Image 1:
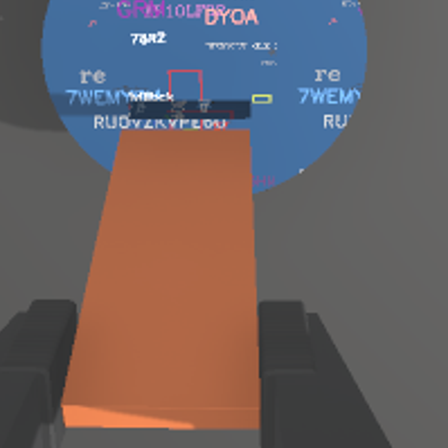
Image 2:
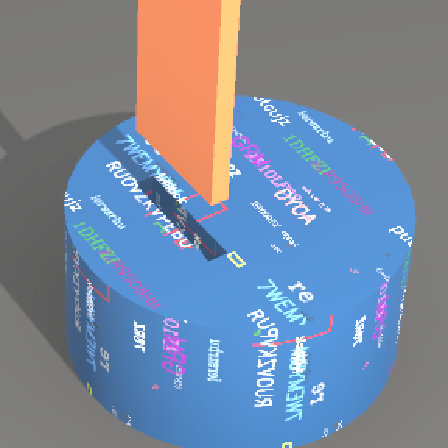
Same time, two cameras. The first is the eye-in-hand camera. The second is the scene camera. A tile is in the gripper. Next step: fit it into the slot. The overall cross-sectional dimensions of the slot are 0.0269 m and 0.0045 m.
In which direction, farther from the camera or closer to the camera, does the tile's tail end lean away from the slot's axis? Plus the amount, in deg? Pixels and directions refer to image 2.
0 degrees
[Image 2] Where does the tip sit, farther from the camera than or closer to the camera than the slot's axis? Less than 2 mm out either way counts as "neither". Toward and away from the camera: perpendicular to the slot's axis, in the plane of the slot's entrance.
neither
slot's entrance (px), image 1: x=189, y=109
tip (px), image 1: x=185, y=137
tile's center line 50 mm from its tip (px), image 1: x=172, y=277
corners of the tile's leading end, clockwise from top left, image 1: x=121, y=129, x=249, y=128, x=249, y=145, x=122, y=146
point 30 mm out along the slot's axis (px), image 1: x=183, y=176
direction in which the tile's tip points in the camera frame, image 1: [0.01, -0.45, 0.89]
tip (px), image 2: x=181, y=164
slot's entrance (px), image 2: x=180, y=217
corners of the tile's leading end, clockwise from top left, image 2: x=136, y=130, x=152, y=124, x=228, y=199, x=210, y=206
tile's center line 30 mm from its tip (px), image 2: x=186, y=36
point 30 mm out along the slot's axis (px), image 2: x=185, y=95
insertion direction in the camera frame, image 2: [-0.02, 0.67, 0.75]
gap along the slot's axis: 13.4 mm
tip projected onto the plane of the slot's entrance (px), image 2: x=179, y=217
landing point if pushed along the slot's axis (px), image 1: x=188, y=110
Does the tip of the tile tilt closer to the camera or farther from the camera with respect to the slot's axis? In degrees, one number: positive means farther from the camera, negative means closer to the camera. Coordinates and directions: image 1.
0
